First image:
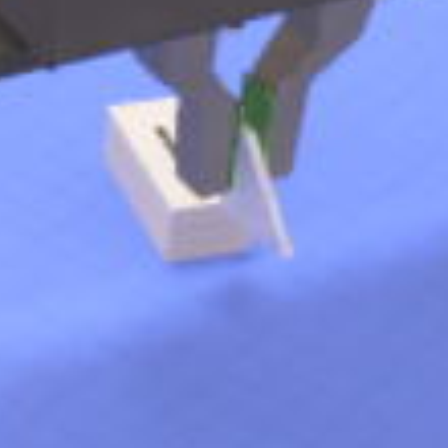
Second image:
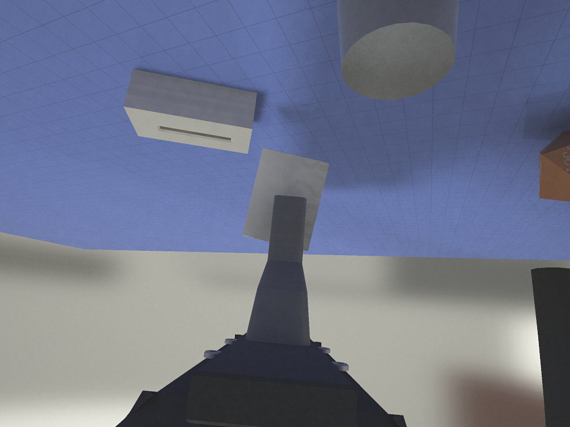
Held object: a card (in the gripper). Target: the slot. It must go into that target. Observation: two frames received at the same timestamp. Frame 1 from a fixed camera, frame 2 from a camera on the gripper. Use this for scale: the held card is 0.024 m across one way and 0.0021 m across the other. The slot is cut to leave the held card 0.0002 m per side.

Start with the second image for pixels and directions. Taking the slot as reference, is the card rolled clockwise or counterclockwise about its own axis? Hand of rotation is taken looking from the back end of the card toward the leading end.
Counterclockwise

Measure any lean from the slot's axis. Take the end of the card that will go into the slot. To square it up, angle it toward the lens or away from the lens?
Away from the lens

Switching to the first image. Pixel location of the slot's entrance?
(178, 154)

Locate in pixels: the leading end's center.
(258, 233)

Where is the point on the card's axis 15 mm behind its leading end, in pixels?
(240, 176)

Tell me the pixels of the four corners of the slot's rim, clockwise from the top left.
(153, 124), (164, 123), (204, 185), (193, 187)

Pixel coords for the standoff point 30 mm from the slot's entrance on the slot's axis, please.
(191, 36)

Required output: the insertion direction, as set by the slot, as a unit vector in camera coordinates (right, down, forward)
[-0.09, 0.83, 0.55]

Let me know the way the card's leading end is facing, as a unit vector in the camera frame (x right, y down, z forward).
[0.26, 0.79, 0.56]

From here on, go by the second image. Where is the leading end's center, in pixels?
(296, 155)

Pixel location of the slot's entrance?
(195, 134)

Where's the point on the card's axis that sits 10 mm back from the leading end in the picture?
(289, 183)

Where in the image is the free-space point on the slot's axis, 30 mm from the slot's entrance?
(180, 216)

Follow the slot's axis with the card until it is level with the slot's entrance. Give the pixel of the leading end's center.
(296, 146)

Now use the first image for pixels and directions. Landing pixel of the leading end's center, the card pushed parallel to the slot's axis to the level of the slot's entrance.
(256, 246)
